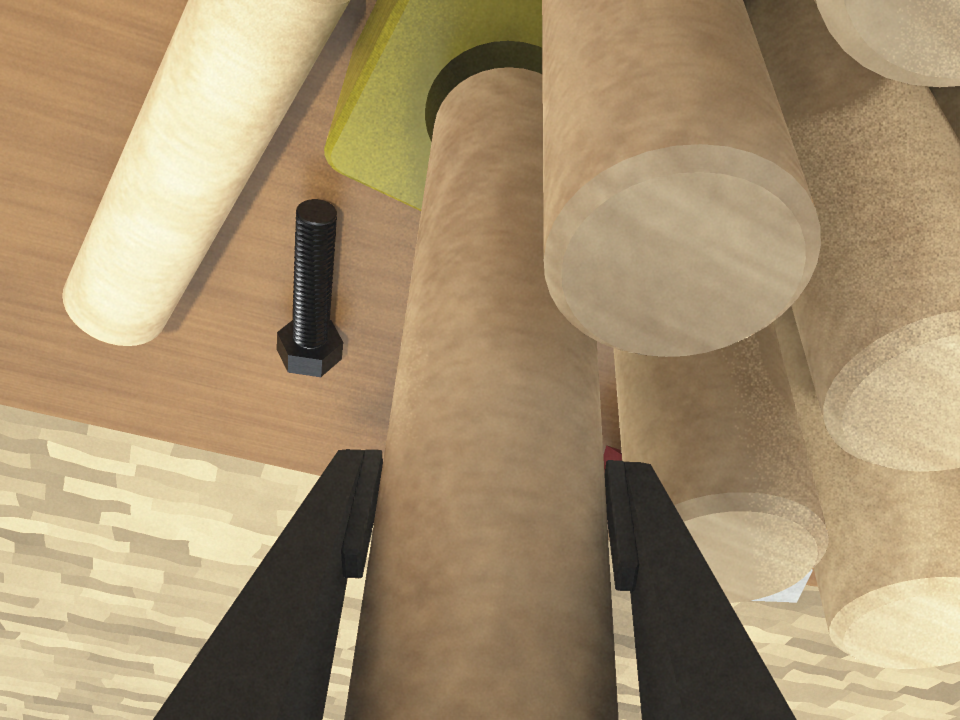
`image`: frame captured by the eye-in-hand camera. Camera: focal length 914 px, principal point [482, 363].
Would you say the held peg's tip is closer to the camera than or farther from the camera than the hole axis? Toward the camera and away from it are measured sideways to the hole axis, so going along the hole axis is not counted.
closer

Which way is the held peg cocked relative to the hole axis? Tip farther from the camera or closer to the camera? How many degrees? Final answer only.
0 deg
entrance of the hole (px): [507, 119]
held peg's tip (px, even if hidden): [509, 131]
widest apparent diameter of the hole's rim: 165 px
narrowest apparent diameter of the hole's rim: 146 px
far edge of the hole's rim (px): [504, 187]
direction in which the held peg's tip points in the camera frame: [0.05, -0.72, 0.69]
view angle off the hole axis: 31 deg
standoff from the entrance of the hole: 8 mm
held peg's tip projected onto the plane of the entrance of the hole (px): [510, 110]
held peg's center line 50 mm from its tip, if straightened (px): [502, 292]
